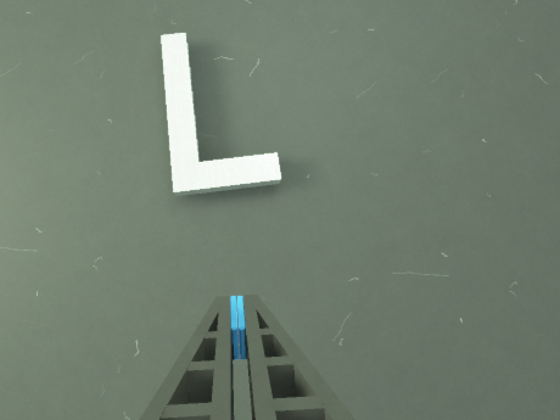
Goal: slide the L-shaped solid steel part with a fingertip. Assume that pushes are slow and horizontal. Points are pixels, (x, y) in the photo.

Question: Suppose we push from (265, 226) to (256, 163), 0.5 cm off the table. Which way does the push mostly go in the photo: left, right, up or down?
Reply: up

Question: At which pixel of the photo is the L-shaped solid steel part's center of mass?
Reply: (198, 129)

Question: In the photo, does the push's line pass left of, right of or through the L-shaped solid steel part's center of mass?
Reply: Right of it

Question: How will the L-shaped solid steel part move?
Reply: It slides, and turns counterclockwise by about 10° (seen from above).
